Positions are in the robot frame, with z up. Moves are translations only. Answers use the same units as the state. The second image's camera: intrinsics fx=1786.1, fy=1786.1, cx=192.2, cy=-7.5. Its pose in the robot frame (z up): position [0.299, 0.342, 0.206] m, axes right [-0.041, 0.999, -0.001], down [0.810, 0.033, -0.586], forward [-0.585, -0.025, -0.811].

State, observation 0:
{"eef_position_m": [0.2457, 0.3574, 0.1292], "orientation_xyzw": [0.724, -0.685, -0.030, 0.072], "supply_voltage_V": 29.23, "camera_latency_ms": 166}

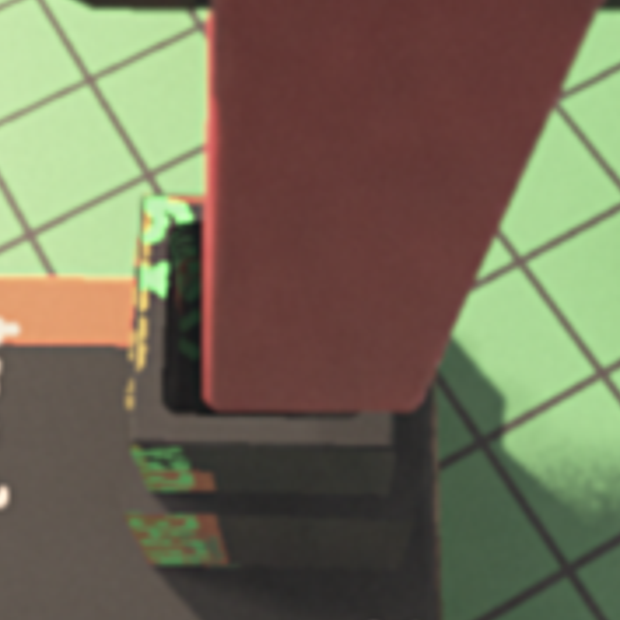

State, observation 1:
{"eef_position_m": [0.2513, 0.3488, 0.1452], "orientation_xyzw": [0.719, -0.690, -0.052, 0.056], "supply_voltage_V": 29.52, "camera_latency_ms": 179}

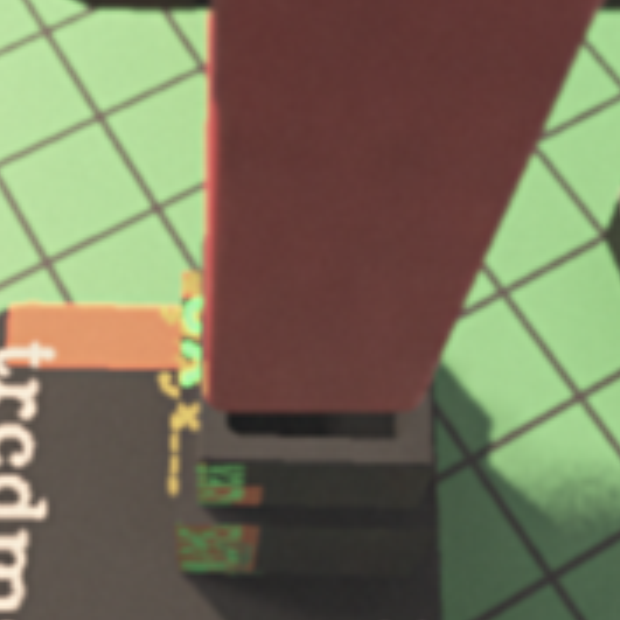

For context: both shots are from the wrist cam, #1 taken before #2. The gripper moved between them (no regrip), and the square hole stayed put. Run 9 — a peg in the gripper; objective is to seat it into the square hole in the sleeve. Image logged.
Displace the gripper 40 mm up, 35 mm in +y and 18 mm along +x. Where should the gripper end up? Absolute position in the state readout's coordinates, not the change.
[0.2693, 0.3838, 0.1852]

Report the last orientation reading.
[0.719, -0.690, -0.052, 0.056]

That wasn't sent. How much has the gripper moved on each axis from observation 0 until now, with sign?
[0.0056, -0.0086, 0.0160]
